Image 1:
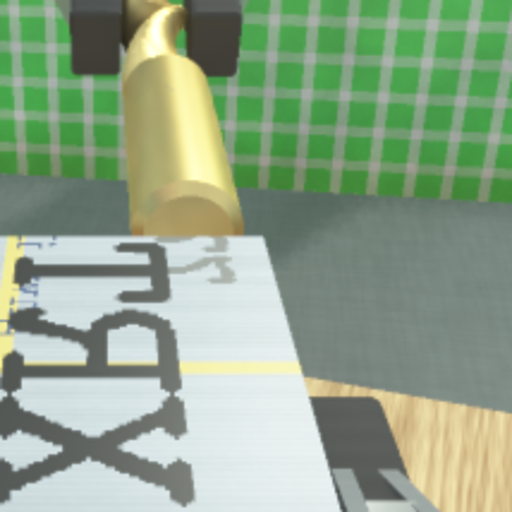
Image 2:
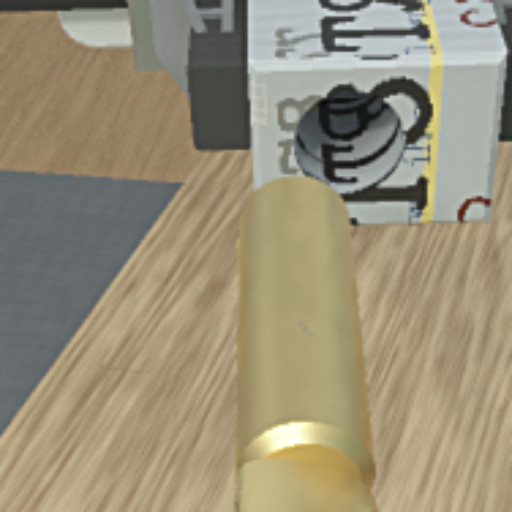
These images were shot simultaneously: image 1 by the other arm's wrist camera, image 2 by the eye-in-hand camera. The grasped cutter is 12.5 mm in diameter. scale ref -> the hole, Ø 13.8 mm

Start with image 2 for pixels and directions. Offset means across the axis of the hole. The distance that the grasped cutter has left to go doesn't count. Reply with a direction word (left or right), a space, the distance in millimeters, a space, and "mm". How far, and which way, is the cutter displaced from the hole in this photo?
left 7.1 mm

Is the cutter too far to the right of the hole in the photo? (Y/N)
N

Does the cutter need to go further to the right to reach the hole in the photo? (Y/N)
Y

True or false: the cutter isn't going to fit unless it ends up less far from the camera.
False

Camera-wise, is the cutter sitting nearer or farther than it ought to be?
nearer
